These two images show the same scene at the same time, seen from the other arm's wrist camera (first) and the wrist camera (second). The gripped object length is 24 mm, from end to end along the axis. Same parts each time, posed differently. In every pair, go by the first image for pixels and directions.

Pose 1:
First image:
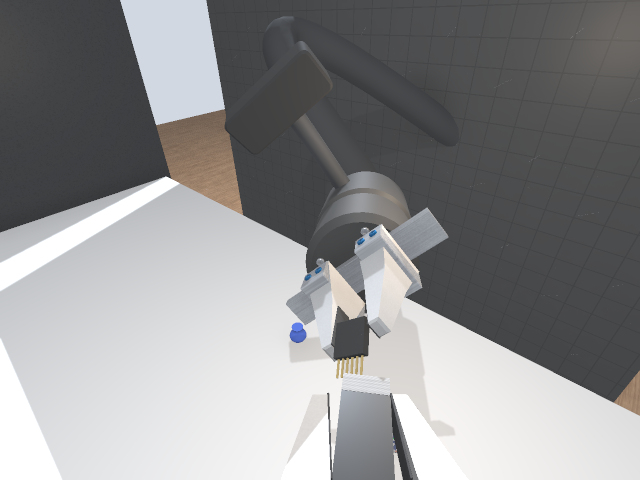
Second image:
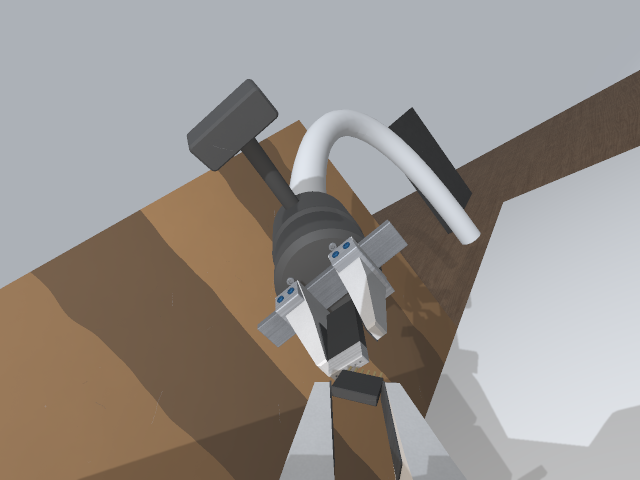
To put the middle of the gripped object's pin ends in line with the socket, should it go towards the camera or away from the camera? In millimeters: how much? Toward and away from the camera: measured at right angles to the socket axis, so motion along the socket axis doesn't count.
2.4 mm towards
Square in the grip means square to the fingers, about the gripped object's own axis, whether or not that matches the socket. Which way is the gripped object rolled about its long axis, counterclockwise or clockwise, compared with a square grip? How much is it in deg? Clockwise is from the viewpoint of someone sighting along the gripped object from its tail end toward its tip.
4 degrees clockwise
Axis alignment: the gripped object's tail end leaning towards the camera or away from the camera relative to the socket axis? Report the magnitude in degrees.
30 degrees towards
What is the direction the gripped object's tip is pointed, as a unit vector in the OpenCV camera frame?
[-0.12, 0.80, -0.59]

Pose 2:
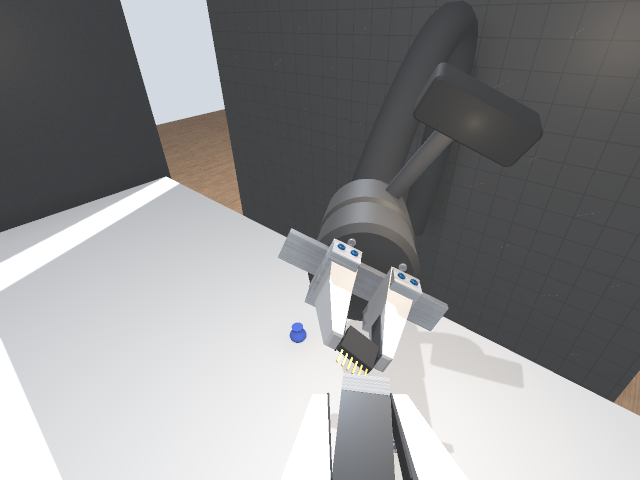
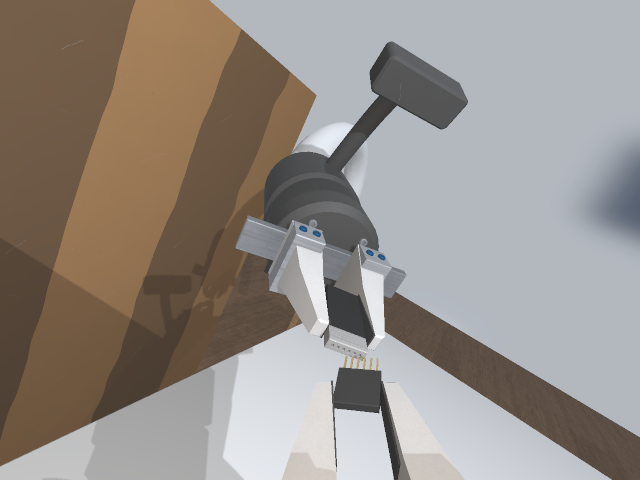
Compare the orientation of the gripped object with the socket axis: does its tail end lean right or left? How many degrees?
11 degrees right
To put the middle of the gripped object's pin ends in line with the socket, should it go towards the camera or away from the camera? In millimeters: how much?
1.0 mm away
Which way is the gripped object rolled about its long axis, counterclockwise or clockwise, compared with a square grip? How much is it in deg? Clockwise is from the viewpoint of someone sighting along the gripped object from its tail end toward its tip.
6 degrees counterclockwise
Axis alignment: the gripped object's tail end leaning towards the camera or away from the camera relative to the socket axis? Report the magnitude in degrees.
5 degrees away
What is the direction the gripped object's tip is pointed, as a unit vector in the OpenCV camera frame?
[-0.33, 0.30, -0.90]

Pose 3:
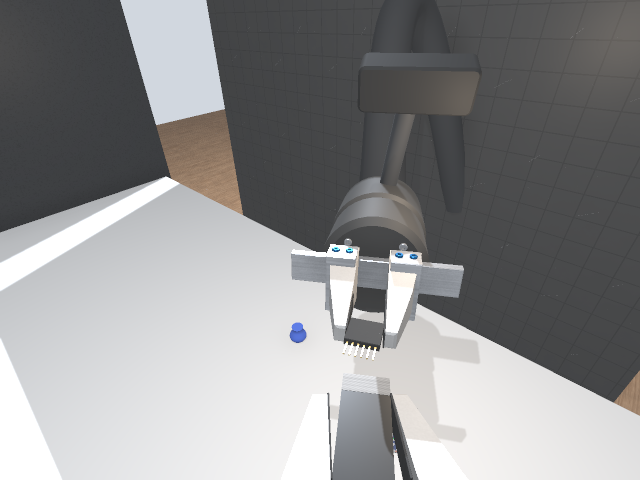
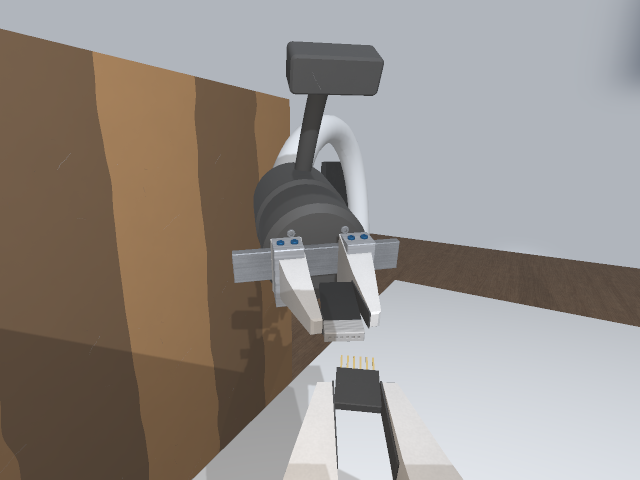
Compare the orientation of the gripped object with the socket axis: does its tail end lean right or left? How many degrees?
9 degrees right
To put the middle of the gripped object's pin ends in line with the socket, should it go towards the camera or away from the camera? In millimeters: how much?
0.3 mm away
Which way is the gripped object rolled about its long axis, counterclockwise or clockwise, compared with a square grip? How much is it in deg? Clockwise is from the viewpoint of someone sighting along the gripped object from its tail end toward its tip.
0 degrees
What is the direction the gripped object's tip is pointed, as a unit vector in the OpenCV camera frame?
[-0.30, 0.38, -0.88]
